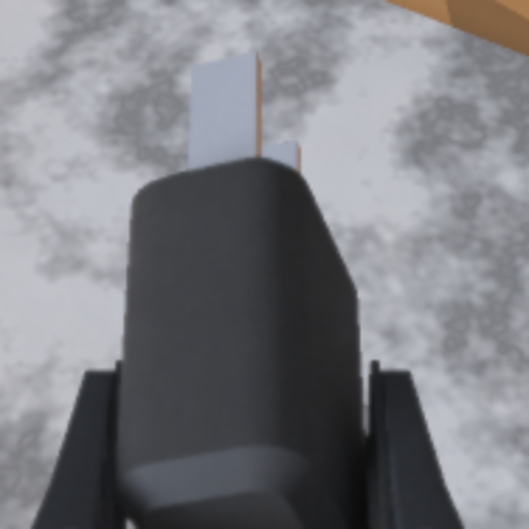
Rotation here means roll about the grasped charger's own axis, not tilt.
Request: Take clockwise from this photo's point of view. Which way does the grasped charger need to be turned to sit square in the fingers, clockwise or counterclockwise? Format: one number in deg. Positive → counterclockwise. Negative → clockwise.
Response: -18
